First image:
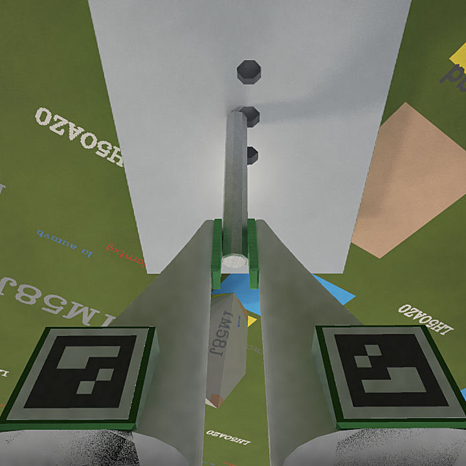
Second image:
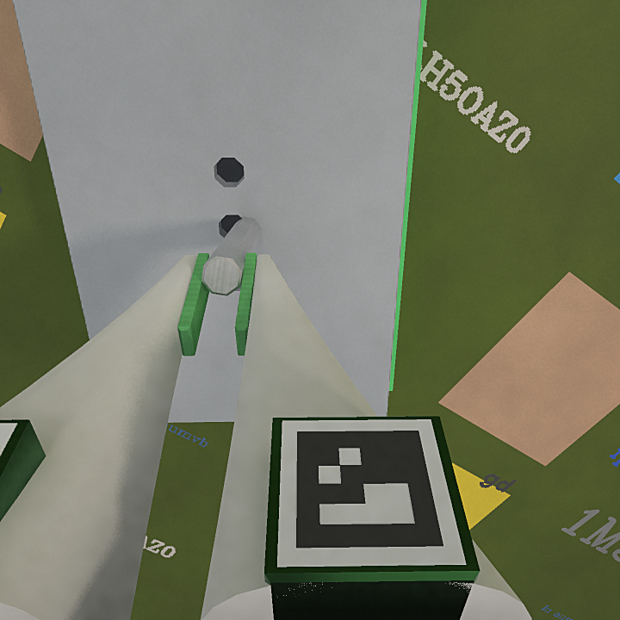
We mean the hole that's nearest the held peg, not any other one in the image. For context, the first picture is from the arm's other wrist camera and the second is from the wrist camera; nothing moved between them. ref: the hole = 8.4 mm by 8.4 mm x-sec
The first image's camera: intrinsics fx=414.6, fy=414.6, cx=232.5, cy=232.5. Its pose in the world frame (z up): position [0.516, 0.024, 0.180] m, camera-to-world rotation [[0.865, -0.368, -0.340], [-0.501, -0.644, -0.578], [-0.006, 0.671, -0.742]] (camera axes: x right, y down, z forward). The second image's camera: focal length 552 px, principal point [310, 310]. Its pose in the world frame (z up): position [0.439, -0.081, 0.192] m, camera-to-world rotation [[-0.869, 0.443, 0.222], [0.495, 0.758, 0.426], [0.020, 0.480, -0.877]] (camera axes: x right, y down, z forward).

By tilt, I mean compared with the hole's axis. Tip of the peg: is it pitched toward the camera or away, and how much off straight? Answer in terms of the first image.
Toward, 12°
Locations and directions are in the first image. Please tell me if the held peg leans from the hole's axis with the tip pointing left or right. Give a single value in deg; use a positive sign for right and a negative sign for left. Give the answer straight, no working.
1
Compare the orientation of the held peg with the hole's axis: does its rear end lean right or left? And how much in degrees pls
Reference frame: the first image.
left, 1 degree
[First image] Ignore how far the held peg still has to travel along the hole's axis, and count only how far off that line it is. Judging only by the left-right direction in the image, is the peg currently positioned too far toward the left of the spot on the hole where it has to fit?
Yes
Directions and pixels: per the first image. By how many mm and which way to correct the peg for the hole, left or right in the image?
4.4 mm right
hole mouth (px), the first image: [248, 117]
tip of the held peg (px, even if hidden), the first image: [236, 118]
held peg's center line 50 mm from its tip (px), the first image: [234, 227]
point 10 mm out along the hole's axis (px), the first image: [248, 130]
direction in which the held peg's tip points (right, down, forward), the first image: [0.01, -0.81, 0.58]
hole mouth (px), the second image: [233, 228]
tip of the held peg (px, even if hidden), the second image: [247, 229]
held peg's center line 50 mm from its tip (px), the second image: [228, 263]
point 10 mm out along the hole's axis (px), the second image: [229, 240]
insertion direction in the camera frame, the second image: [-0.02, -0.48, 0.88]
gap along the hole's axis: 1.1 mm
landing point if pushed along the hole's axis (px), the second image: [247, 228]
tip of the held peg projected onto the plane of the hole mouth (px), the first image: [236, 117]
